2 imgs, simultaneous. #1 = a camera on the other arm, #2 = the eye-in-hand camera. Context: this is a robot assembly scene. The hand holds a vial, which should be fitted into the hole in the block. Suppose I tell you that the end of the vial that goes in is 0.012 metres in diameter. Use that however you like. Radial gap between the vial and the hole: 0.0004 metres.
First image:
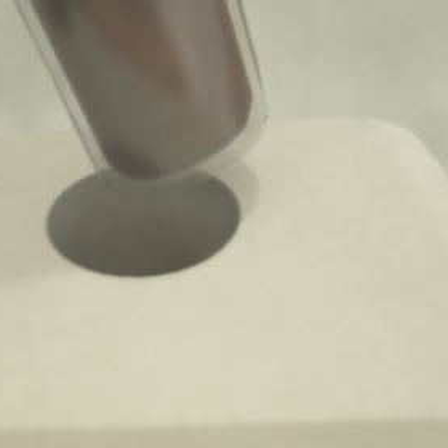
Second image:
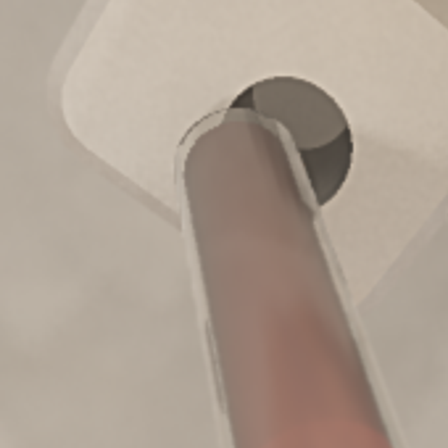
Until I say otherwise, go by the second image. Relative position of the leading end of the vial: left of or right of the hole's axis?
left

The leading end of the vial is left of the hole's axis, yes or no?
yes

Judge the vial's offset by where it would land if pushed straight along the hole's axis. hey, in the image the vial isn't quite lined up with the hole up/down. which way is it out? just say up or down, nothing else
down

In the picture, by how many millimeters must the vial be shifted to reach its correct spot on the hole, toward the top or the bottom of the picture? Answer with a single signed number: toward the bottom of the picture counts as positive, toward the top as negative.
-1.2 mm
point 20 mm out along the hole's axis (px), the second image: (269, 195)
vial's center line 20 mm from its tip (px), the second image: (266, 278)
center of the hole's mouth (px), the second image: (285, 148)
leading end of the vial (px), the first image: (185, 149)
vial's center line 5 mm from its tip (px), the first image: (157, 75)
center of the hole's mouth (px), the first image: (142, 214)
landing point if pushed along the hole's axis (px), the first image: (186, 181)
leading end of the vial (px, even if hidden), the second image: (236, 165)

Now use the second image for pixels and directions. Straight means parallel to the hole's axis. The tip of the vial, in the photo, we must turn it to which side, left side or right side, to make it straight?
right

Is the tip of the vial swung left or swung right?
It's swung left.
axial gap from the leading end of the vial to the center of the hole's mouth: 2.4 mm

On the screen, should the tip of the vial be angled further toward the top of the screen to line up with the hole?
No

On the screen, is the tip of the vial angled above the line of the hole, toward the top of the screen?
Yes
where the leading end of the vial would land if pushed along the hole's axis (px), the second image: (238, 161)

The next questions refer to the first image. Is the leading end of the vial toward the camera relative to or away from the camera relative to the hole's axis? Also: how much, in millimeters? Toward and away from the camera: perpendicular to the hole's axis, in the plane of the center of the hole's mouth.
away, 3.6 mm

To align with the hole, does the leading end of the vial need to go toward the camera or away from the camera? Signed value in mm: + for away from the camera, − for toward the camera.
-3.6

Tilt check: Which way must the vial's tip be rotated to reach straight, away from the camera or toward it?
The tip must be rotated 5° away from the camera.

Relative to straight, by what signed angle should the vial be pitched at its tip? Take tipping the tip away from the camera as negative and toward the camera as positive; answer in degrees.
-5°
